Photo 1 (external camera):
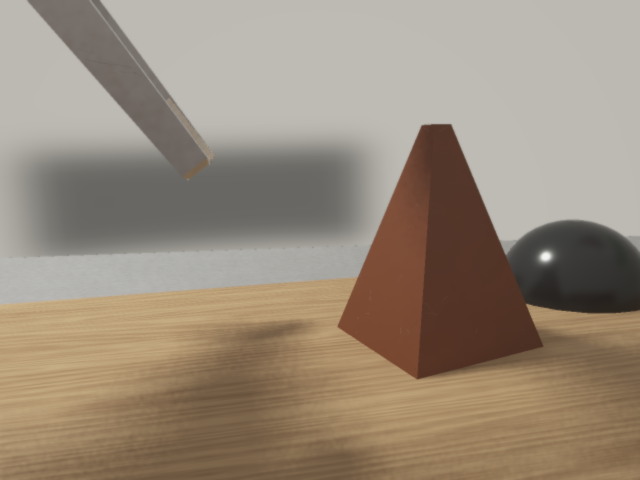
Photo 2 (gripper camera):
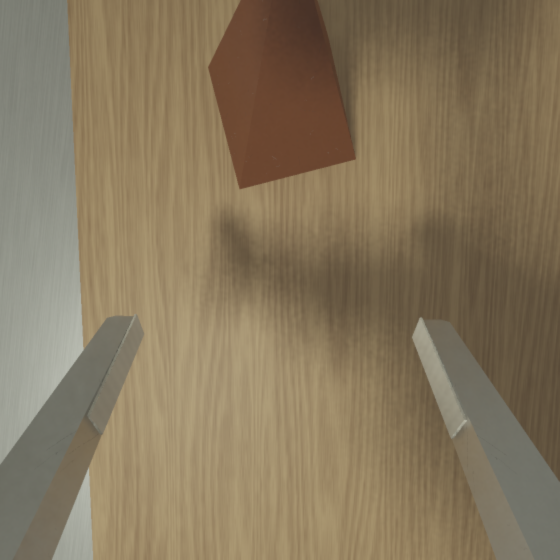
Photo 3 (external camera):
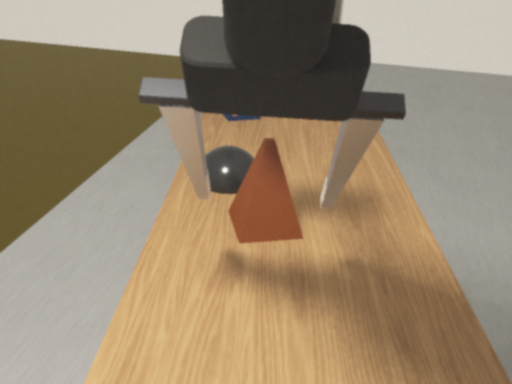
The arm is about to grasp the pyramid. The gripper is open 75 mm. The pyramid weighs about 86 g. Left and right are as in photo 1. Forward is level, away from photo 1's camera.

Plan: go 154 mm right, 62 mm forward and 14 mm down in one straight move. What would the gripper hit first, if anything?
Nothing
